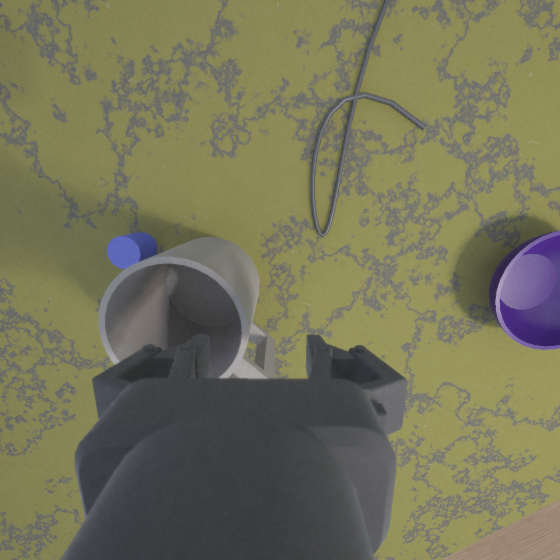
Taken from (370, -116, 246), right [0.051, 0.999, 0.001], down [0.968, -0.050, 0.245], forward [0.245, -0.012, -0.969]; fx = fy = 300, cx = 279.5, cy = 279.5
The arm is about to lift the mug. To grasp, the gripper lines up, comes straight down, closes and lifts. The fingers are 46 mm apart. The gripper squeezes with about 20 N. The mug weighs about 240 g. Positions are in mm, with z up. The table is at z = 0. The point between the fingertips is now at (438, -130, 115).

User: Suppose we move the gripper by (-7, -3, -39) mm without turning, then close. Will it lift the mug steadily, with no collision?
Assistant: Yes.

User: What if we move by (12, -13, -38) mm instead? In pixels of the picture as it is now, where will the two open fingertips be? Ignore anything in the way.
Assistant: (205, 339) and (280, 340)

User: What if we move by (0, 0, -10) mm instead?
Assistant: (214, 341) and (304, 342)
